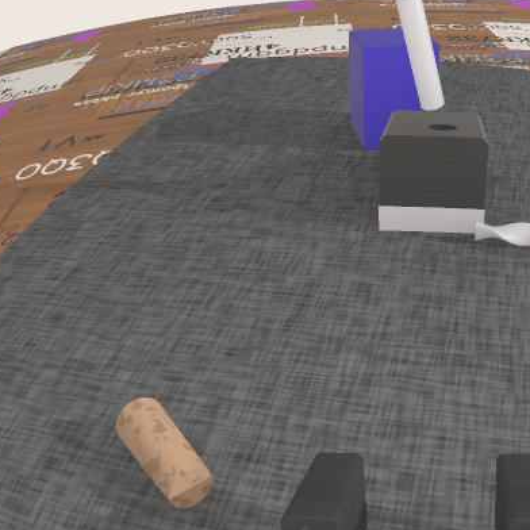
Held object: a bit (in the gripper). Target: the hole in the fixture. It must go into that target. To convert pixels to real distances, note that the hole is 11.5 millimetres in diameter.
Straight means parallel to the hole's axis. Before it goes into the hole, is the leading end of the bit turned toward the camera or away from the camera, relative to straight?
away
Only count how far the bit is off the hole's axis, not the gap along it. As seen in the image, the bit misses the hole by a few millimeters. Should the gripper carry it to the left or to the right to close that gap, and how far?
To the right, 4 mm
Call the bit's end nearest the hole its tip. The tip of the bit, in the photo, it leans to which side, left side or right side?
right
